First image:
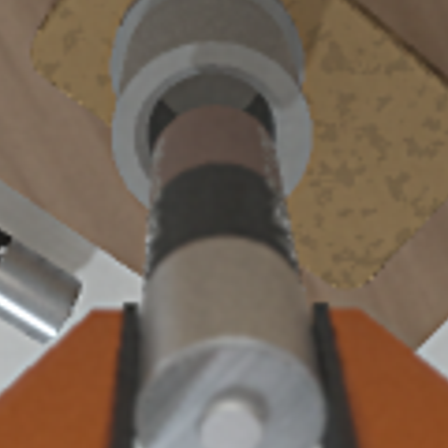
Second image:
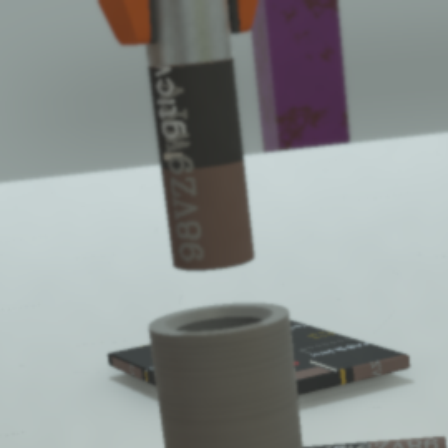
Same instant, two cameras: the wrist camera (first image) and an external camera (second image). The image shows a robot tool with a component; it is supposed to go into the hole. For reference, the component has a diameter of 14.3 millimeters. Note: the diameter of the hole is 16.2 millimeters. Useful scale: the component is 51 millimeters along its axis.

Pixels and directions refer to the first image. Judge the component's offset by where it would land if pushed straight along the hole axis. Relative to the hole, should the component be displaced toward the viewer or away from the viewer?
Away from the viewer
